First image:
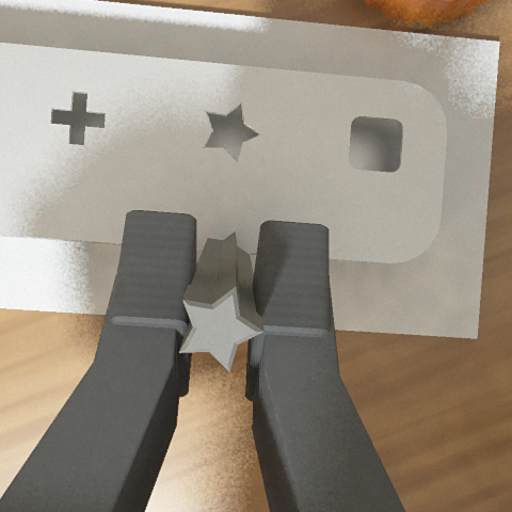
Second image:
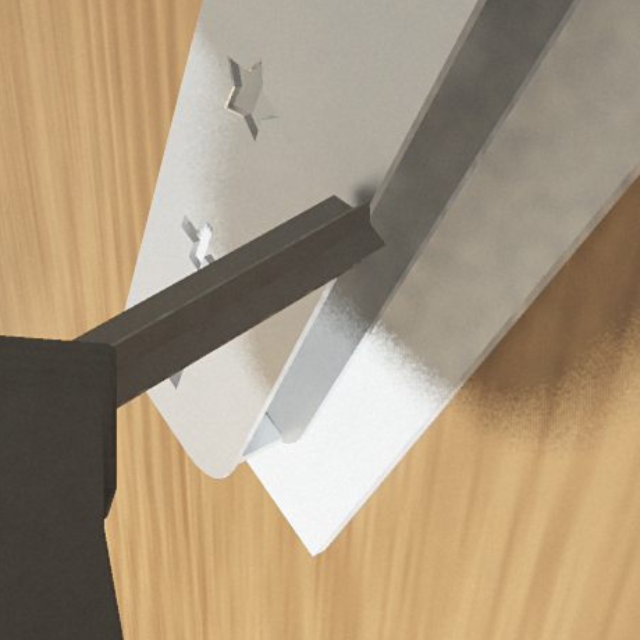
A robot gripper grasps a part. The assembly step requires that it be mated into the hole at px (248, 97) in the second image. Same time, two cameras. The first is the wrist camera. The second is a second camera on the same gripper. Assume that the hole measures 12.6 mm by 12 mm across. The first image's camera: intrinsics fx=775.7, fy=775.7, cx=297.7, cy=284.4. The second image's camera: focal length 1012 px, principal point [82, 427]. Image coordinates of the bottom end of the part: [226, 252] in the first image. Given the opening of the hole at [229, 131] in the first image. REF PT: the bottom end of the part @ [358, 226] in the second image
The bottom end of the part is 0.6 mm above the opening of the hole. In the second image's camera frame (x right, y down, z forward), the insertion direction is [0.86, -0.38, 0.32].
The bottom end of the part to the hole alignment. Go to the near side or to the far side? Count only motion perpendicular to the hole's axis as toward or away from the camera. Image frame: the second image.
far side
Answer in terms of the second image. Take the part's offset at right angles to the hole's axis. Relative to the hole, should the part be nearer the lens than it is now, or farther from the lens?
Farther
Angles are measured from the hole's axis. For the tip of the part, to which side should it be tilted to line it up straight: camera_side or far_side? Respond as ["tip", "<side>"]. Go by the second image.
["tip", "camera_side"]
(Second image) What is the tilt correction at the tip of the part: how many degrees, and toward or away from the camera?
4° toward the camera
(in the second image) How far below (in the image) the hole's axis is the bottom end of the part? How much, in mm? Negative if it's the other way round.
+21.8
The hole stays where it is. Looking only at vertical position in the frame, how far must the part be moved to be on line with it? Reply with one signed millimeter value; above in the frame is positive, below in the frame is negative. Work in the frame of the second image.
+21.8 mm
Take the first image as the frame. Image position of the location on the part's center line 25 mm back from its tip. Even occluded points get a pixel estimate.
[224, 266]
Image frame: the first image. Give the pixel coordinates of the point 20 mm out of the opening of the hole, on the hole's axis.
[230, 113]
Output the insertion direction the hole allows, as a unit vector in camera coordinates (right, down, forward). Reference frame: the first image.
[-0.09, -0.02, 1.00]
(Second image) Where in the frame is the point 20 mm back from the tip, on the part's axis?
[247, 290]
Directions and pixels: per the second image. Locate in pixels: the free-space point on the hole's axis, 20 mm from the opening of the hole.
[131, 137]
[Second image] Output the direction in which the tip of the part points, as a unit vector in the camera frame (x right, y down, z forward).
[0.80, -0.48, 0.36]
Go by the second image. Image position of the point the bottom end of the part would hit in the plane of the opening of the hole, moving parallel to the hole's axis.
[361, 224]
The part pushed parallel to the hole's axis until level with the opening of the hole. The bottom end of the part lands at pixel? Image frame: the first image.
[226, 252]
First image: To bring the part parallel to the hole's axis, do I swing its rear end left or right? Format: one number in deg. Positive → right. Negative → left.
+1
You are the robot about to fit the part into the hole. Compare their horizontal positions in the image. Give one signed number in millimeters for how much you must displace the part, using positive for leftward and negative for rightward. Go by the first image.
-0.9 mm
